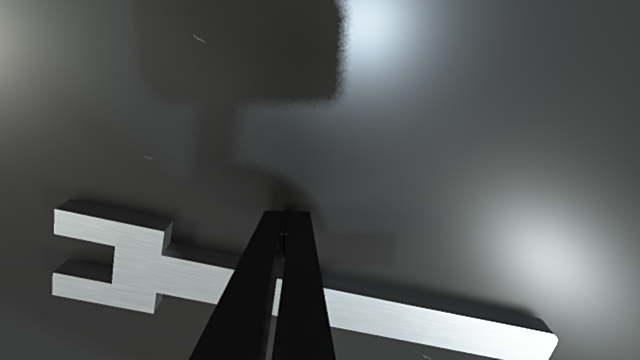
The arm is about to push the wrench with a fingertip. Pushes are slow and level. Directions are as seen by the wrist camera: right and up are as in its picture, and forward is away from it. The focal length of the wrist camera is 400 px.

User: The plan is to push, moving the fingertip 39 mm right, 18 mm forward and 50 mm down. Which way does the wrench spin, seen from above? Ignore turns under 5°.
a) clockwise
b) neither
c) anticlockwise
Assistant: a
